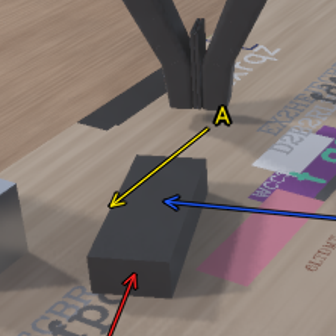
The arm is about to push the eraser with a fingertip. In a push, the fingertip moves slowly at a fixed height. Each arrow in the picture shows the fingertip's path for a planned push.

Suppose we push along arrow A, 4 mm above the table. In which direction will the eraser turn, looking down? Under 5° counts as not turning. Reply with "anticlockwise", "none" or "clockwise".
anticlockwise
